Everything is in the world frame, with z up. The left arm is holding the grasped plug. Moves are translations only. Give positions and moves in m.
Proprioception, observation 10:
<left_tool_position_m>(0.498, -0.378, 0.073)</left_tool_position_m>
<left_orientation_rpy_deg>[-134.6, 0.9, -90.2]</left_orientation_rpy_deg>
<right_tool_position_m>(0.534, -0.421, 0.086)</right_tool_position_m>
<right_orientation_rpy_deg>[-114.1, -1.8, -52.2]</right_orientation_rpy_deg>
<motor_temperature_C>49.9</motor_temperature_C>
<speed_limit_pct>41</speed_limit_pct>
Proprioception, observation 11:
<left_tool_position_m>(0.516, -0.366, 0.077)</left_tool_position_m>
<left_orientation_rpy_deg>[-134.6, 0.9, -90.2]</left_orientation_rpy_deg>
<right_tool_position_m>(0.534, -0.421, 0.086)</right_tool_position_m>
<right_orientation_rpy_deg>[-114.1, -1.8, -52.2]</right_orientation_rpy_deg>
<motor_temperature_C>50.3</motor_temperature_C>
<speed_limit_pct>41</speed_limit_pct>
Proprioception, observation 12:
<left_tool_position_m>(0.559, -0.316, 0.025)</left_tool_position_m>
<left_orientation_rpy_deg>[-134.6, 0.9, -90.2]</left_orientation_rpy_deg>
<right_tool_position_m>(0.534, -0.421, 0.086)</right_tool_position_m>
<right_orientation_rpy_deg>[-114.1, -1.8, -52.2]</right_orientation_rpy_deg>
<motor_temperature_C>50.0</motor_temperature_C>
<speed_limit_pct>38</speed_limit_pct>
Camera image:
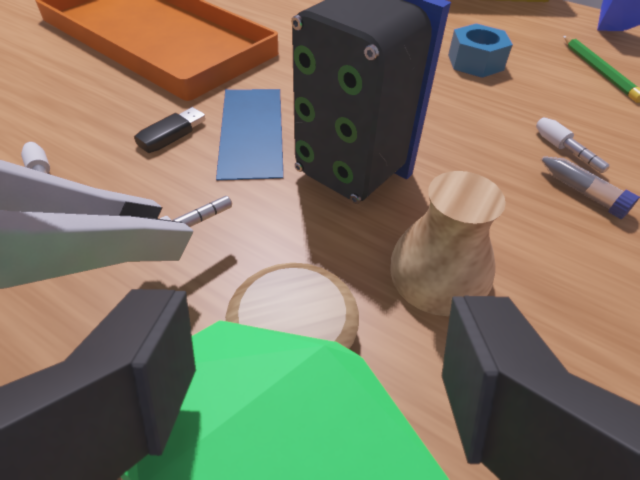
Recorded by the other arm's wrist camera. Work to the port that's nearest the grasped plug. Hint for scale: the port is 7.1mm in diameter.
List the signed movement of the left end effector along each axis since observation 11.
(0.043, 0.050, -0.052)
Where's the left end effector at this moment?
(0.559, -0.316, 0.025)
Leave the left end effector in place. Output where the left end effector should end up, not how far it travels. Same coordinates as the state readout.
(0.559, -0.316, 0.025)
